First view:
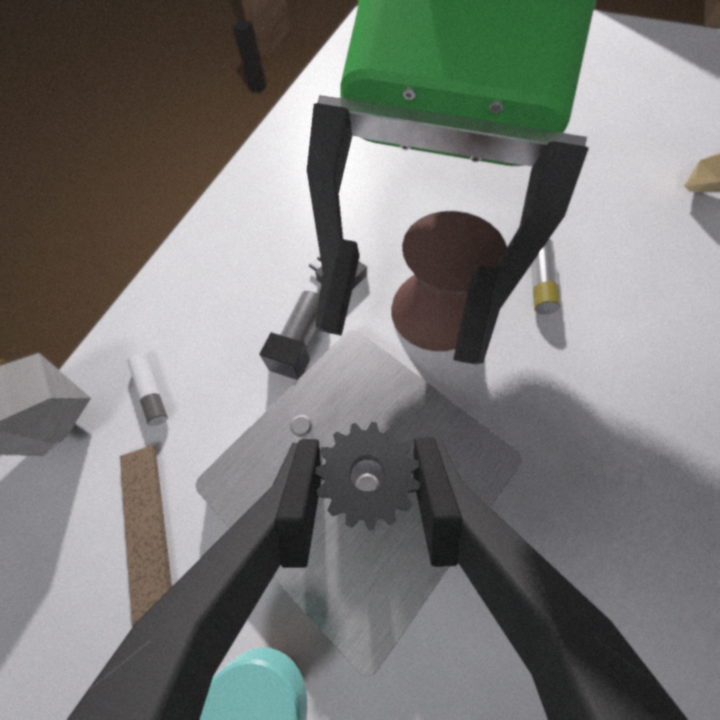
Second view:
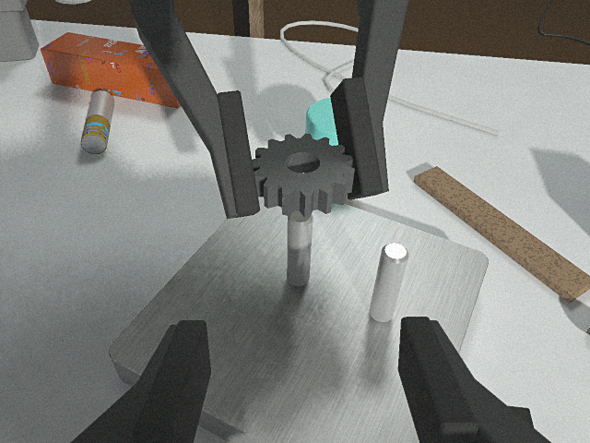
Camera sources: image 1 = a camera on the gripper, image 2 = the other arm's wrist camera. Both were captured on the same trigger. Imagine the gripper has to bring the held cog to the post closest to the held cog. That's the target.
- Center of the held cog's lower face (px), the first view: [367, 476]
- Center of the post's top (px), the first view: [367, 485]
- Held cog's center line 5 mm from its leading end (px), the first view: [367, 474]
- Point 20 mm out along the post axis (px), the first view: [367, 477]
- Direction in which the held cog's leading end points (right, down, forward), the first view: [0.03, 0.42, 0.91]
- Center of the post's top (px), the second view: [300, 215]
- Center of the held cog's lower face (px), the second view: [301, 183]
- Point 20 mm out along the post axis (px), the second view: [301, 171]
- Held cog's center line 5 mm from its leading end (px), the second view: [302, 171]
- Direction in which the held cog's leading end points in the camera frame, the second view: [-0.02, 0.72, 0.69]
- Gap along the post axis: 15.8 mm
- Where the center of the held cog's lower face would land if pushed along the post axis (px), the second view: [300, 217]
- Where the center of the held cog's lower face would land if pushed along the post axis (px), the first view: [367, 482]

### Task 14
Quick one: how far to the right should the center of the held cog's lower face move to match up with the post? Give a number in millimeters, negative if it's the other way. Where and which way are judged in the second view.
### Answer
-0.1

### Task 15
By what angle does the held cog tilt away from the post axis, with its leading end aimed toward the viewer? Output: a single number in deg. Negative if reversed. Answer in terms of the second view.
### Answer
0

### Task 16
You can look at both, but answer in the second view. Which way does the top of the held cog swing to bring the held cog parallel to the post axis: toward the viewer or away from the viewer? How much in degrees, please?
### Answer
0 deg

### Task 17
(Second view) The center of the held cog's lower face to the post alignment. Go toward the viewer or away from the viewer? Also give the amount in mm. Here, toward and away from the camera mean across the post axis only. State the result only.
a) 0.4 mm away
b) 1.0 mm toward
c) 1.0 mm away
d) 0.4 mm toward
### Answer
c

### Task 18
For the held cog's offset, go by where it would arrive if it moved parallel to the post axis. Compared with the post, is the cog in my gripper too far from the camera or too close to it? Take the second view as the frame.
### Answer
It's too close to the camera.

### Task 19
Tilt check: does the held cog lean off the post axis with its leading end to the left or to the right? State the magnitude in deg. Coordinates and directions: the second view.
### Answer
0 deg
